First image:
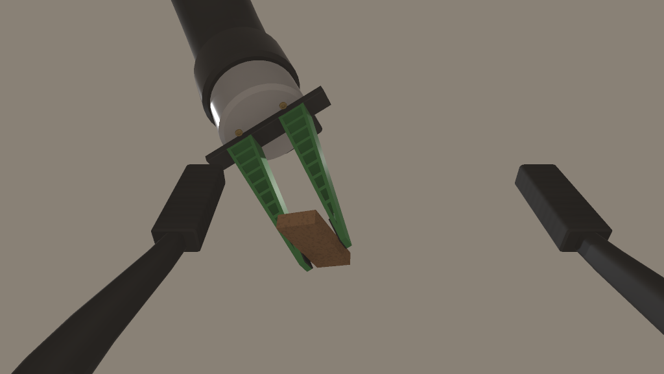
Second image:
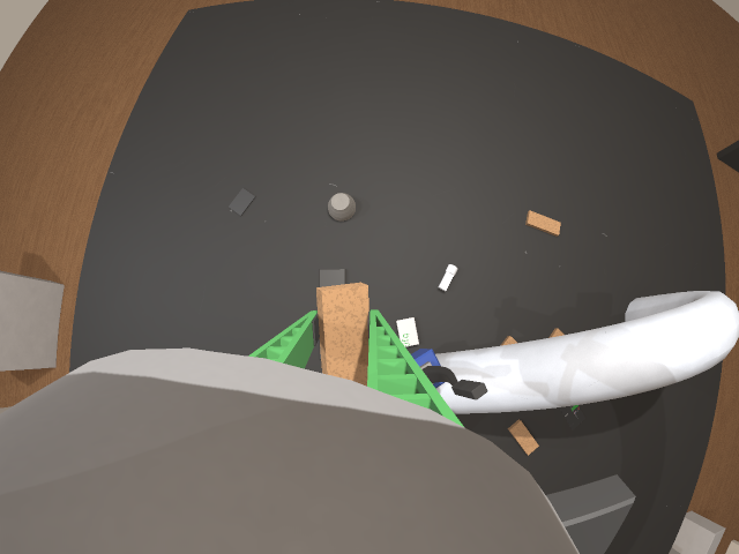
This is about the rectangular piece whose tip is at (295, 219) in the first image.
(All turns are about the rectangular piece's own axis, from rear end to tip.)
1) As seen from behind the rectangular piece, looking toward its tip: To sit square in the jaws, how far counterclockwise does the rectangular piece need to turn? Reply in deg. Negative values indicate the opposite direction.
-27
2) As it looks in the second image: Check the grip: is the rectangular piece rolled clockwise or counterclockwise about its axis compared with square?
Counterclockwise
